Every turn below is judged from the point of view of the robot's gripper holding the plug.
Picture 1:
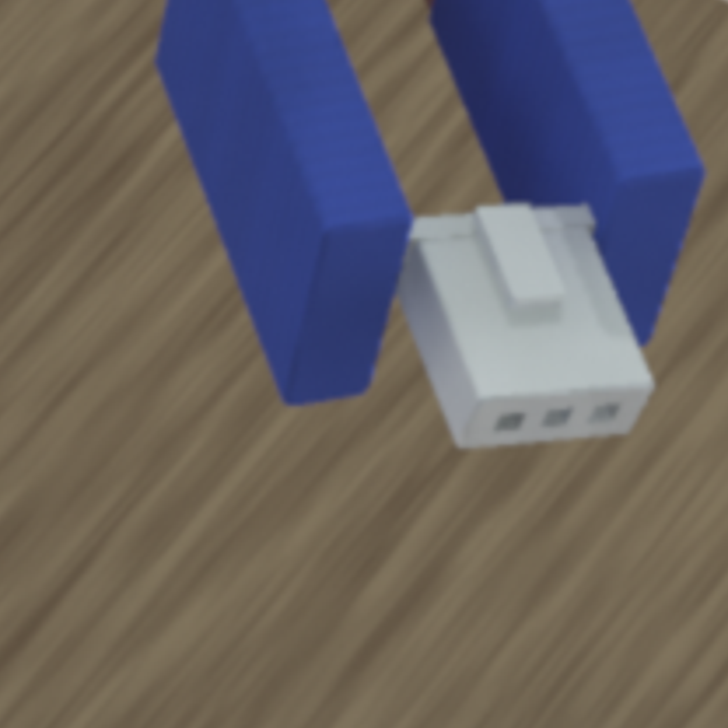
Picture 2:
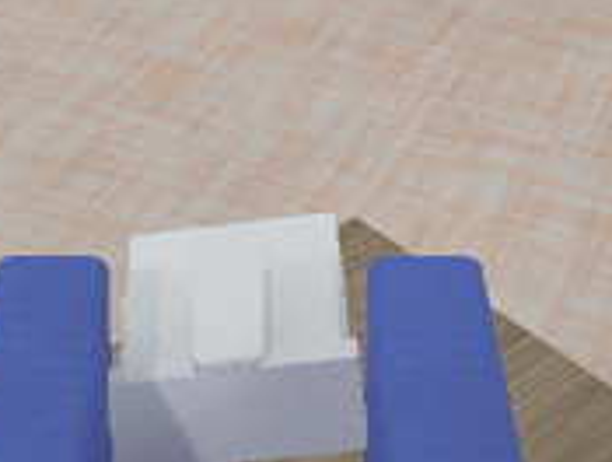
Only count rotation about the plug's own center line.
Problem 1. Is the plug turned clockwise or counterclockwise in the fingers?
Counterclockwise
